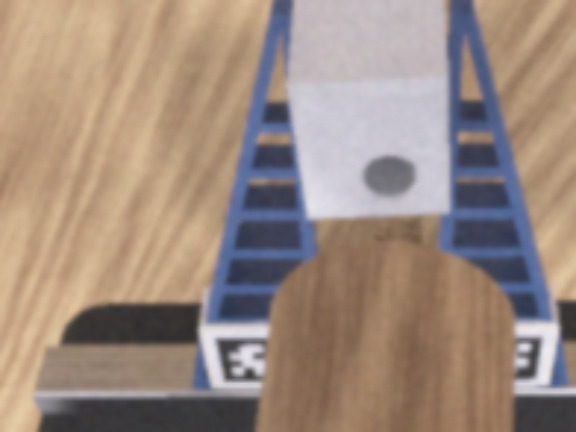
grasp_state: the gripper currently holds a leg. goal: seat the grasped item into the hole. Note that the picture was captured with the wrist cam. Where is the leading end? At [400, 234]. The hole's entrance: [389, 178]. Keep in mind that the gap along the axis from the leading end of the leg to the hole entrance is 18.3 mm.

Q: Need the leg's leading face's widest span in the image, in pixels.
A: 52 px
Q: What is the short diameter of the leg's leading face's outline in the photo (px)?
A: 37 px
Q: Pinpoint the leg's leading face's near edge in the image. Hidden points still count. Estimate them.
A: [400, 215]
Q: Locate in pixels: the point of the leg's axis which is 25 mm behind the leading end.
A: [385, 413]
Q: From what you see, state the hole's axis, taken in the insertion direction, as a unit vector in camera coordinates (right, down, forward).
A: [0.00, -0.81, 0.59]
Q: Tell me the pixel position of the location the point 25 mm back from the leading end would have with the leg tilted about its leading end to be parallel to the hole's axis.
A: [403, 417]
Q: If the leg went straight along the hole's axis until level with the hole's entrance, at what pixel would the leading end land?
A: [399, 127]
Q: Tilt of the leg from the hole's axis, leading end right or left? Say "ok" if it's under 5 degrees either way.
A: ok
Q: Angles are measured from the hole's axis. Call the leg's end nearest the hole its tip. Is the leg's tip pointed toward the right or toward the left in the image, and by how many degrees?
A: Toward the right, 4°
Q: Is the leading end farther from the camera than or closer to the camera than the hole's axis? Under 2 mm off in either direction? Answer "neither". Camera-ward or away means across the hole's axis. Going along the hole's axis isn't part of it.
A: closer
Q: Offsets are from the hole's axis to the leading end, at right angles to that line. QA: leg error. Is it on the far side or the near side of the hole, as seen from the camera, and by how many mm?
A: Near side, 8.3 mm
